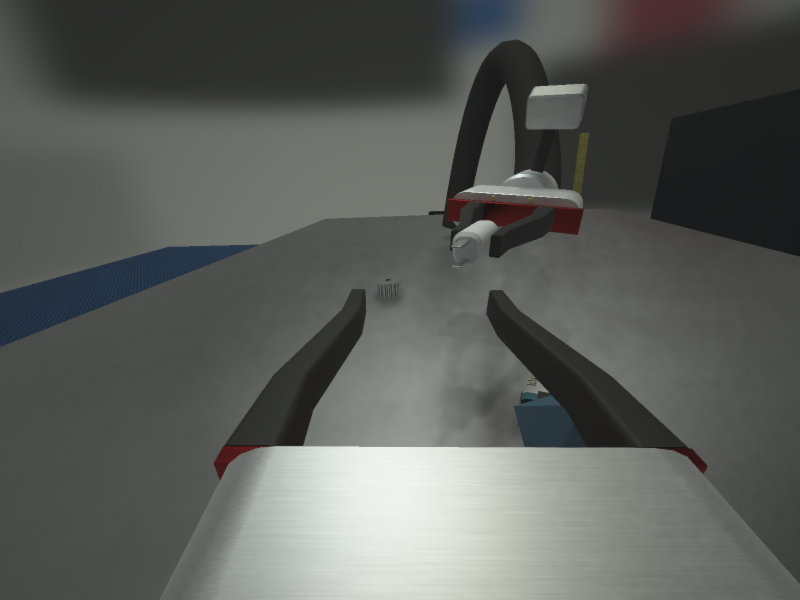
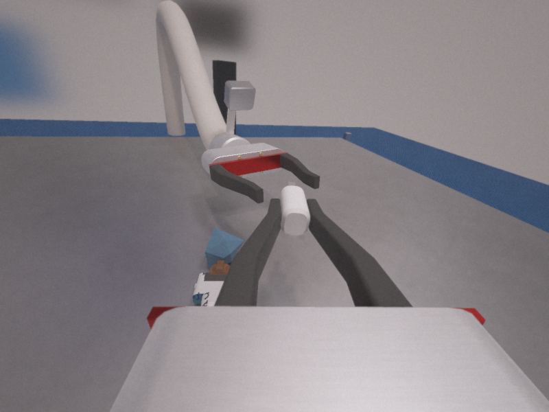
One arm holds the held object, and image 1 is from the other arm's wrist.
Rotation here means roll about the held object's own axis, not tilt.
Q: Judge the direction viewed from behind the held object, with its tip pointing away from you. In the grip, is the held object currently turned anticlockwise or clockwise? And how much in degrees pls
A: 5.9 deg clockwise

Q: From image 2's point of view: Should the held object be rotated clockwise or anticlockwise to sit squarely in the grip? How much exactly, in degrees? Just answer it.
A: 5.9 deg anticlockwise

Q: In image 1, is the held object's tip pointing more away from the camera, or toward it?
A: Toward

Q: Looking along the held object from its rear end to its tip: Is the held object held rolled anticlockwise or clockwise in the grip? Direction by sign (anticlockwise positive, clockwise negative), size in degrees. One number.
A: -5.9
